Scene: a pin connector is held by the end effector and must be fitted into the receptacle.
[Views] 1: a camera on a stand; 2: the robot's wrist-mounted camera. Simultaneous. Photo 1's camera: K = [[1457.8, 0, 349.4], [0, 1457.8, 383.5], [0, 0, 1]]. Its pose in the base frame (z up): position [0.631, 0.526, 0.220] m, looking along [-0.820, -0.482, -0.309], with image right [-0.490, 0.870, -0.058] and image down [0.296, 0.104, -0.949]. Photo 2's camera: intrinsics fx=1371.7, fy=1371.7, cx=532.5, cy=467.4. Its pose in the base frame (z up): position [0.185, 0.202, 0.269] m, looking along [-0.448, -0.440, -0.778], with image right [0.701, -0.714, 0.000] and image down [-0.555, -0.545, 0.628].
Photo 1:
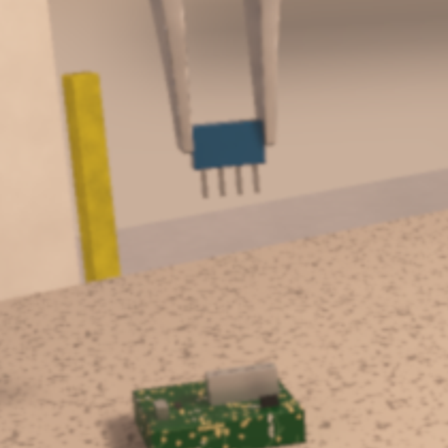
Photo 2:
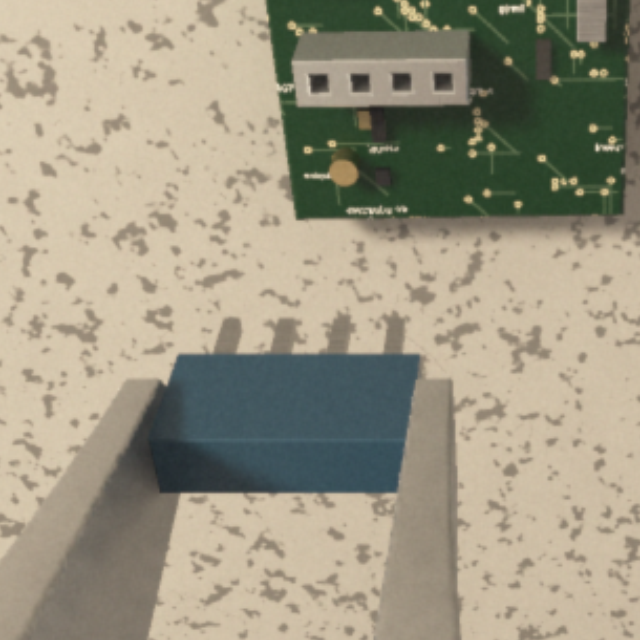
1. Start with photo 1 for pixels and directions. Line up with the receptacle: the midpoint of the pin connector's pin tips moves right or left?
Left

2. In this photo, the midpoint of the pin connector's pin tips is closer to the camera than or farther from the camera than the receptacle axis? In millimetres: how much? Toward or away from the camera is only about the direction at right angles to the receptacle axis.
Farther, 2 mm

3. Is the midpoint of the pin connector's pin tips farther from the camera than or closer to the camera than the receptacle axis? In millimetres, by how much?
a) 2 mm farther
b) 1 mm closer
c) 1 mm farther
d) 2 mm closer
a

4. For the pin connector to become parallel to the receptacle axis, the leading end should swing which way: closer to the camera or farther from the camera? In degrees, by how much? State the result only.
0 deg

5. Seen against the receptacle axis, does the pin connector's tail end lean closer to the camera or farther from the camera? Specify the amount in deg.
0 deg

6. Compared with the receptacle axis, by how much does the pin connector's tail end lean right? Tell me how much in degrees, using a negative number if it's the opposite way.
0
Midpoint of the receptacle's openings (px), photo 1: (241, 369)
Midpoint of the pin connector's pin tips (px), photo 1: (231, 195)
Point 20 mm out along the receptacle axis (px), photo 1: (237, 328)
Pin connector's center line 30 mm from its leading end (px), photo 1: (225, 129)
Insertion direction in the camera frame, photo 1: [0.06, 0.95, 0.31]
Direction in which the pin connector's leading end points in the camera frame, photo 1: [0.06, 0.95, 0.31]
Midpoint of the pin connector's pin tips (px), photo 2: (315, 325)
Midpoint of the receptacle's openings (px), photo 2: (380, 84)
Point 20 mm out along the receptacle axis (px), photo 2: (371, 129)
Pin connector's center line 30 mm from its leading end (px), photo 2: (286, 452)
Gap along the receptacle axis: 83 mm
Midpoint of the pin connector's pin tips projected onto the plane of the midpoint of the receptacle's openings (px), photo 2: (368, 90)
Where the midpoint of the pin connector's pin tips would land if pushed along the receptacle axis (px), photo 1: (245, 367)
